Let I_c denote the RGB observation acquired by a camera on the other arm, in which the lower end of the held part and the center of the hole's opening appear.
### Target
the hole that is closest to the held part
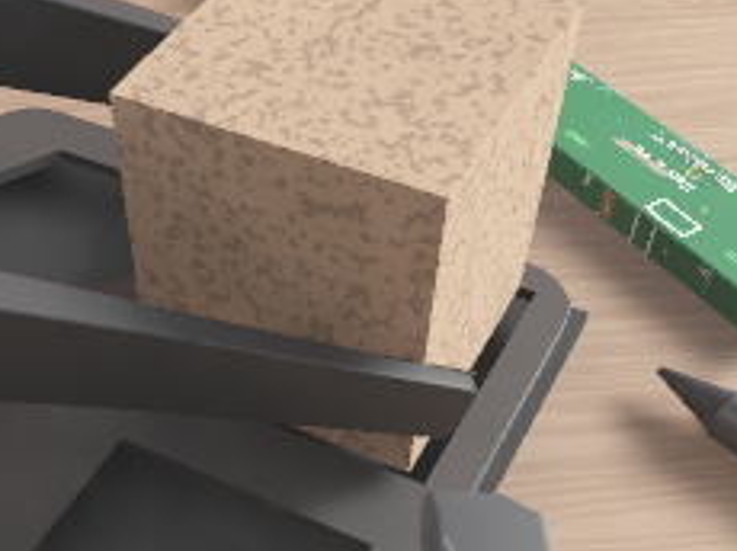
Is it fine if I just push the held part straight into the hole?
Not yet. Move the held part 2.7 mm right. Then push it straight in.

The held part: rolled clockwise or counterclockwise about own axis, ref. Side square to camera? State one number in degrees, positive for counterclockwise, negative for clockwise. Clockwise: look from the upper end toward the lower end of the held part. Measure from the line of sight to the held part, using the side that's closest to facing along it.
-24

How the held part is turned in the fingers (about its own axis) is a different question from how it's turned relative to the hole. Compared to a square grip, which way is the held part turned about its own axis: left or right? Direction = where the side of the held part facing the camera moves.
left
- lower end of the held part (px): (339, 327)
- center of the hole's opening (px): (351, 334)
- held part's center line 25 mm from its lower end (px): (344, 232)
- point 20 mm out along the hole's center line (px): (356, 260)
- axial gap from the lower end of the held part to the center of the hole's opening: 2.5 mm
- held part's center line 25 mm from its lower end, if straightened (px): (344, 232)
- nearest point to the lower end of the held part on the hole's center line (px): (352, 325)
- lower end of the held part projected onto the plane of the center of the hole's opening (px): (338, 335)
